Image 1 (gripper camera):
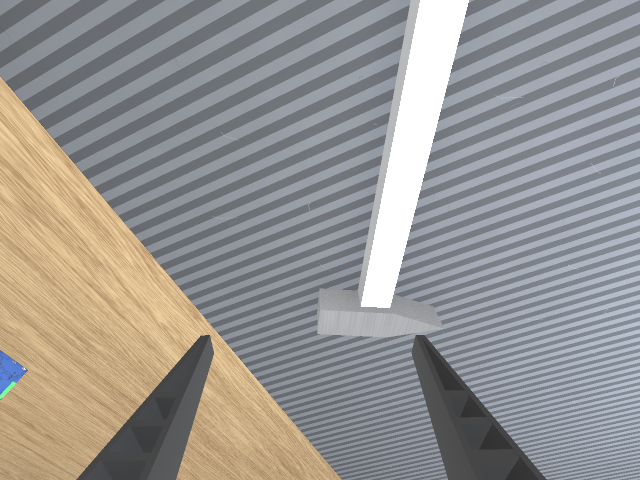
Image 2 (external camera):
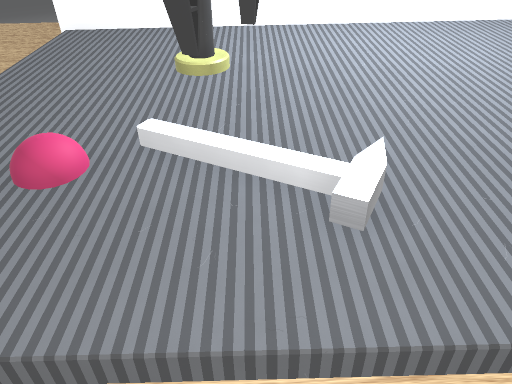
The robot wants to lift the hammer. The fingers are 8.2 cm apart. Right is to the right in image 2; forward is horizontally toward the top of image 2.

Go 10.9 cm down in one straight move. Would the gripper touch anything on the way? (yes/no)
no
